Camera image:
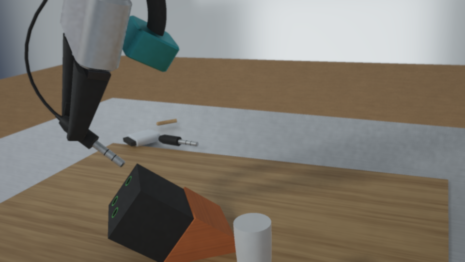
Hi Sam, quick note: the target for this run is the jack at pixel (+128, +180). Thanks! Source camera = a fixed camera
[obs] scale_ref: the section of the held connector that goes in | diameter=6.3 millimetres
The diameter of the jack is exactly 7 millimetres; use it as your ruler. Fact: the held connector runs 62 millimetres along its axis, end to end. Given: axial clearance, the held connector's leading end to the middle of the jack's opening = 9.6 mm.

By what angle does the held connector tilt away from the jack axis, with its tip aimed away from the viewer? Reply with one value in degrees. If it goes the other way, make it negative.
-19.5
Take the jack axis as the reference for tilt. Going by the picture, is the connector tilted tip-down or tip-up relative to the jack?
tip-down
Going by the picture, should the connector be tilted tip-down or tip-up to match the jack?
tip-up
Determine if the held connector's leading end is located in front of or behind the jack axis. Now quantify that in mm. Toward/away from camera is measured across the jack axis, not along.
Can't tell exactly from this view: probably between 0 mm and 15 mm behind. I'd look again from closer, or from another side.
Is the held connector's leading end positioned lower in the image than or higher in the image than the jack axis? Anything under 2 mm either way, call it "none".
Higher
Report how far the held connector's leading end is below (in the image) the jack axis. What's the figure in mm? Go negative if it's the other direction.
-9
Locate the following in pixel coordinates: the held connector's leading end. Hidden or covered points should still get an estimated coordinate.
(123, 164)
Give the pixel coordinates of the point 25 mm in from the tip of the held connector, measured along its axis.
(98, 146)
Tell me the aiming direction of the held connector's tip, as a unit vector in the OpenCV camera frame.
[0.80, 0.60, 0.02]
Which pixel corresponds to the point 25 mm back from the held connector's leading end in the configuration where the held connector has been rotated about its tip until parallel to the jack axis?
(96, 150)
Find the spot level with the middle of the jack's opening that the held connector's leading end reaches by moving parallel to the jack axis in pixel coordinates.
(133, 170)
